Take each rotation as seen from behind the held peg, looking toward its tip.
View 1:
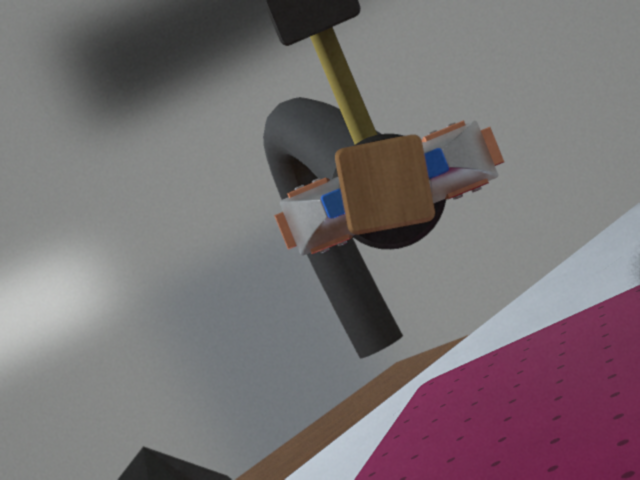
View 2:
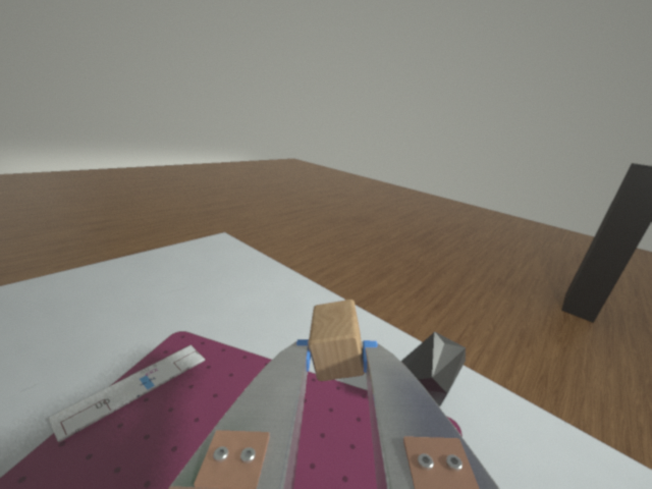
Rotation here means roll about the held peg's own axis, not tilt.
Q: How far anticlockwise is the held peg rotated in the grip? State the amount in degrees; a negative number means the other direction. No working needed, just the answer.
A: 11
